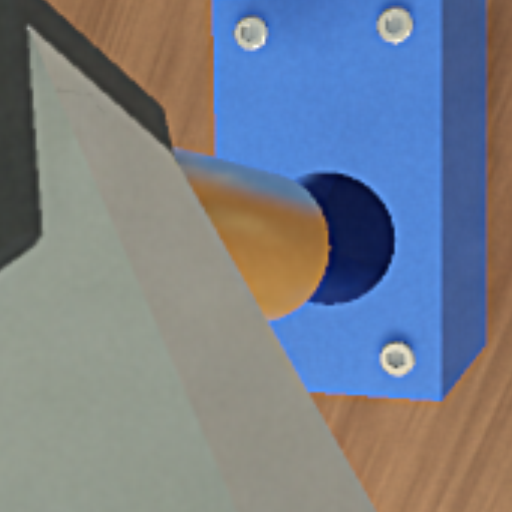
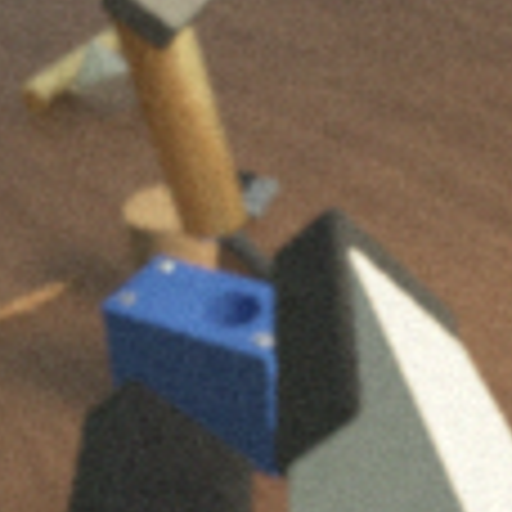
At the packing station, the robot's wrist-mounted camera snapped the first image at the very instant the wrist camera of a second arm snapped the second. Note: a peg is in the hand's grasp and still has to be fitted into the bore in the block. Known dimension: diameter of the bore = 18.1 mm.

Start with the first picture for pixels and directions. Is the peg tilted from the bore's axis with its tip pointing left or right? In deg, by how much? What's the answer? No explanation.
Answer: right, 7 degrees

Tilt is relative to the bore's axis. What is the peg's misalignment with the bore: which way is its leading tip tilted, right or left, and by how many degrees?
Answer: Right, 7 degrees

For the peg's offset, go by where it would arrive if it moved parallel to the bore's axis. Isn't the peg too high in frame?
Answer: Yes

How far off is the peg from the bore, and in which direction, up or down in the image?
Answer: 1.8 mm up

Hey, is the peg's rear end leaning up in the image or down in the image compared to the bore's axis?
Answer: up

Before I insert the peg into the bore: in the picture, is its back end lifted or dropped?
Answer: Lifted

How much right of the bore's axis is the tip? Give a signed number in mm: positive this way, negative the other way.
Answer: -1.2
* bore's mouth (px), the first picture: (325, 238)
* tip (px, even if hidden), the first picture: (261, 247)
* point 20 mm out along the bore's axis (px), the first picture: (285, 256)
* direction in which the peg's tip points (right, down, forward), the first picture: [0.58, 0.07, 0.81]
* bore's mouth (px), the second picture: (229, 308)
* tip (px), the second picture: (216, 227)
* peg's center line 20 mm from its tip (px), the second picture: (195, 162)
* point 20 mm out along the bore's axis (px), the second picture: (226, 246)
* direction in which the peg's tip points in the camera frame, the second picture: [0.23, 0.73, 0.64]
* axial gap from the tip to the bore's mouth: 26.2 mm
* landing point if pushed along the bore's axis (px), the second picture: (222, 309)
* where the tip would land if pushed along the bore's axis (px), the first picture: (316, 225)

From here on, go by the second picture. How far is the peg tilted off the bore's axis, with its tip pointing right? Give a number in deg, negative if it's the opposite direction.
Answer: 12

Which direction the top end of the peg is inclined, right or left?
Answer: It is inclined to the left.
